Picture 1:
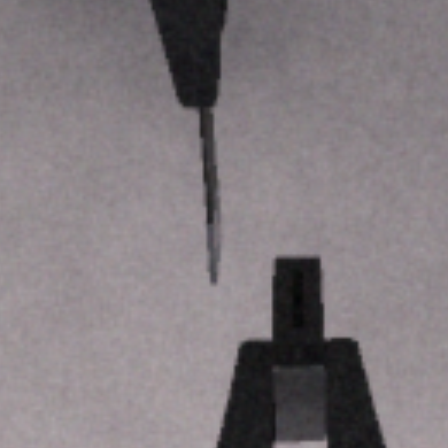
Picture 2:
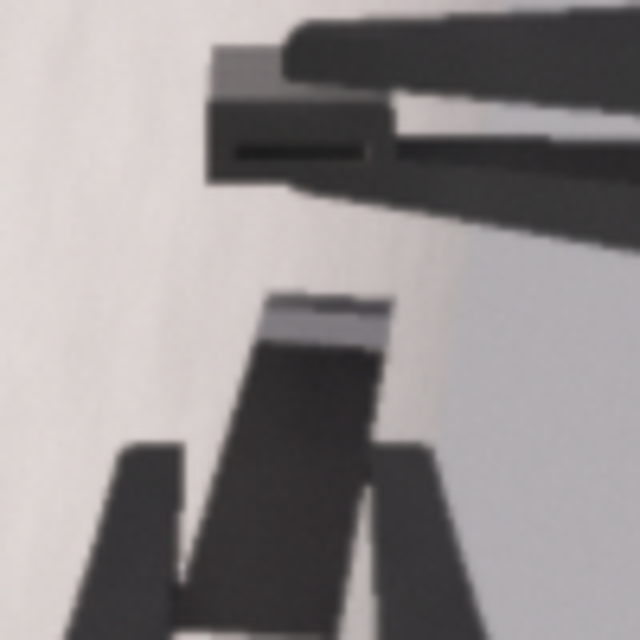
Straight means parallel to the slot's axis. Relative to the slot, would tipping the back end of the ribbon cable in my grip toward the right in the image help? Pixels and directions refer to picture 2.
Yes

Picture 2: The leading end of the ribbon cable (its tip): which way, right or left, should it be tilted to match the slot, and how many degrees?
Left, 8°

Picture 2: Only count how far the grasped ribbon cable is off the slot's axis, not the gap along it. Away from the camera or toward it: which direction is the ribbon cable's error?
Away from the camera.

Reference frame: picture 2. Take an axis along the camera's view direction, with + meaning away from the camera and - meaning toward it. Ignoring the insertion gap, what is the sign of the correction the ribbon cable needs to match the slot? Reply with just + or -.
-

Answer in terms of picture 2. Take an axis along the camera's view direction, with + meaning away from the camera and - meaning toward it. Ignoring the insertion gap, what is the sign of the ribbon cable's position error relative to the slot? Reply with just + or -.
+

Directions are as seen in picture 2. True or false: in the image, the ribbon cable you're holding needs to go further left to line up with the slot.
True

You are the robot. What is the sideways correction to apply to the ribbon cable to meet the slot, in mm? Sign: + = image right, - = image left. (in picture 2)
-2.6 mm
